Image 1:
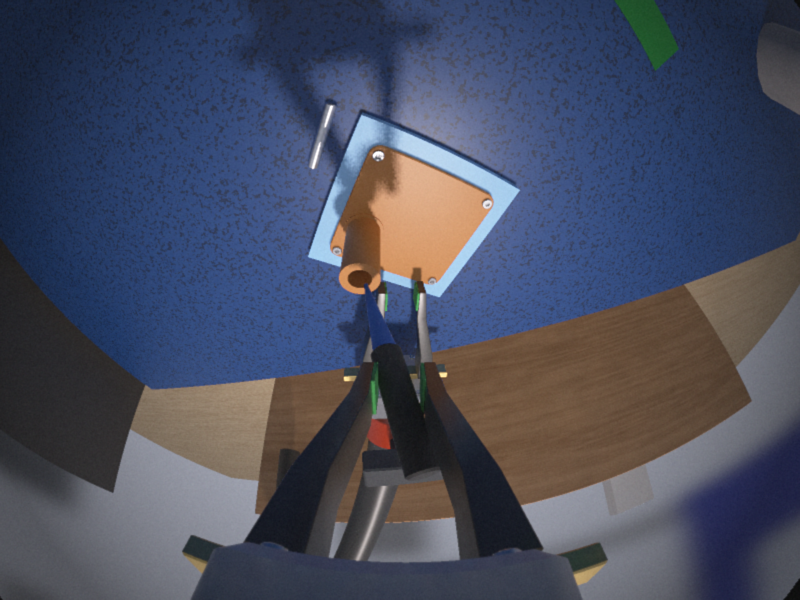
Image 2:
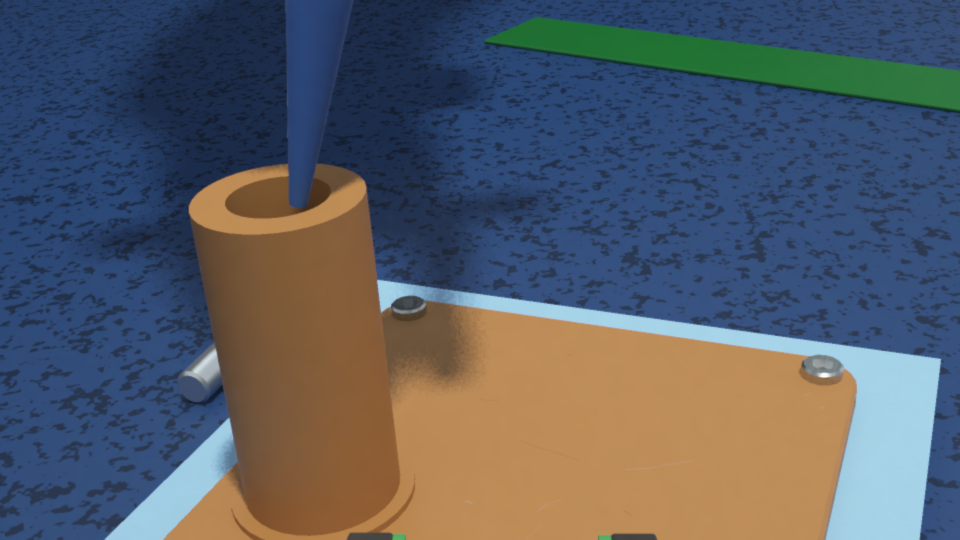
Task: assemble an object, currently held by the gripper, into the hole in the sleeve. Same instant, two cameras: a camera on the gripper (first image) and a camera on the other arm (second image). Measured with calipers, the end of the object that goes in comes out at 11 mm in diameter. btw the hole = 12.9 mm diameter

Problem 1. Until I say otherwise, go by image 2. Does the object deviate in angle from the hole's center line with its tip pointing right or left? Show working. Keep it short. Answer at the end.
Tip at (298, 204)
20 mm back along its center line: (314, 41)
If it were straight, that would be at (273, 39)
The difference has a component of 40.4 px right
At about 9.09 px/mm, that's 40.4 / 9.09 = 4.4 mm
Its back end leans asin(4.4 / 20) = 13° that way, so its tip points left
Answer: Left

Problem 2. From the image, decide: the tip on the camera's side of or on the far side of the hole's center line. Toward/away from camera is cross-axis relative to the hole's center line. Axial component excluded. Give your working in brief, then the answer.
Image 2: tip at (298, 204), hole at (278, 196)
Image 1: tip at (365, 284), hole at (359, 279)
Let g be the gap along the axis, d the offset away from image 2's camera, and s the offset to the right in image 2
s ≈ 2.2 mm
In image 2 it looks -1.2 mm out along the axis: 0.93 g + 0.38 d = -1.2
In image 1 it looks 2.7 mm out along the axis: 0.68 g - 0.7 d - 0.22 s = 2.7
Solving: g = 0.4 mm, d = -4.2 mm
Answer: Camera's side
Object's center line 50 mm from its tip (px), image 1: (389, 365)
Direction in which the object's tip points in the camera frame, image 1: [-0.26, -0.69, 0.68]
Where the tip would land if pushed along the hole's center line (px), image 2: (298, 207)
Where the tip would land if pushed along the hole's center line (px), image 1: (365, 284)

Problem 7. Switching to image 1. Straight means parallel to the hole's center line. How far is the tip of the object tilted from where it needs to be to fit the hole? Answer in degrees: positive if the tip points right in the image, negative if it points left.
-13°
